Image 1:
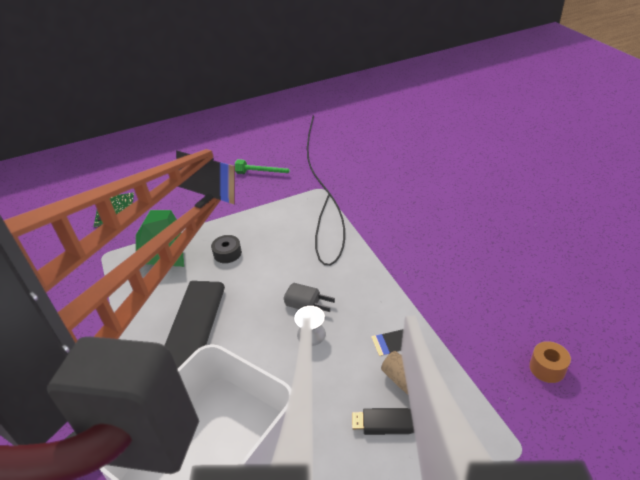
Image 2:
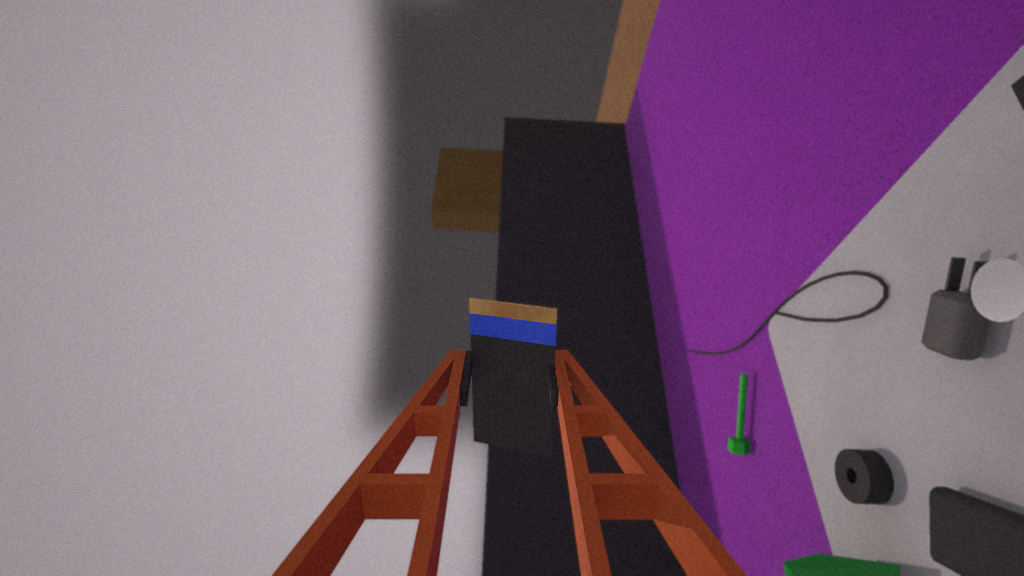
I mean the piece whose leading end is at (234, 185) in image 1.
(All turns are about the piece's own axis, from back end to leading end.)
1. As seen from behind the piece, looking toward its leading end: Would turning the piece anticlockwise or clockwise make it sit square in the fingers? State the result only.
clockwise
